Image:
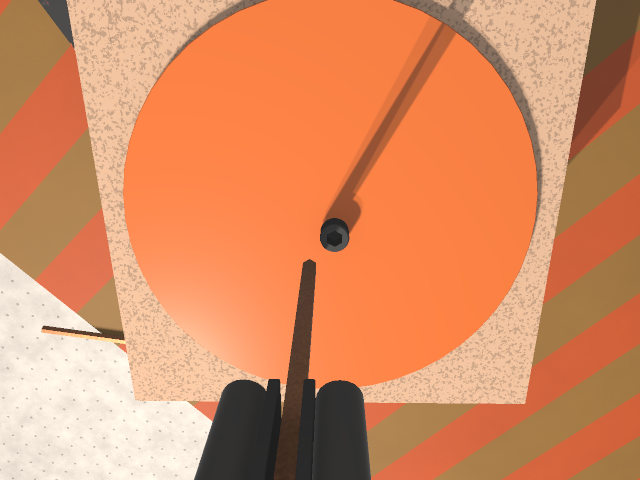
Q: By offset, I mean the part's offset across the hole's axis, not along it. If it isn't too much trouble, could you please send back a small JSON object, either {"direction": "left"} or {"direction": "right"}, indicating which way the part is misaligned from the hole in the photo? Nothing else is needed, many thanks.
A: {"direction": "left"}
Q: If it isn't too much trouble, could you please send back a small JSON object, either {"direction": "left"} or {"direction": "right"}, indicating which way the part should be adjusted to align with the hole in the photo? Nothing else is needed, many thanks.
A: {"direction": "right"}
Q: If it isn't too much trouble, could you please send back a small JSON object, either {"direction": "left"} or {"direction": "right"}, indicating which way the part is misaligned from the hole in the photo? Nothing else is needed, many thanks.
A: {"direction": "left"}
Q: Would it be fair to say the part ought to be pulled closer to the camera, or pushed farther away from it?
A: pulled
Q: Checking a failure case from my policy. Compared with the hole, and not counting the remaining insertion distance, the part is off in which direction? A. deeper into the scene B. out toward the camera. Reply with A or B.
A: A
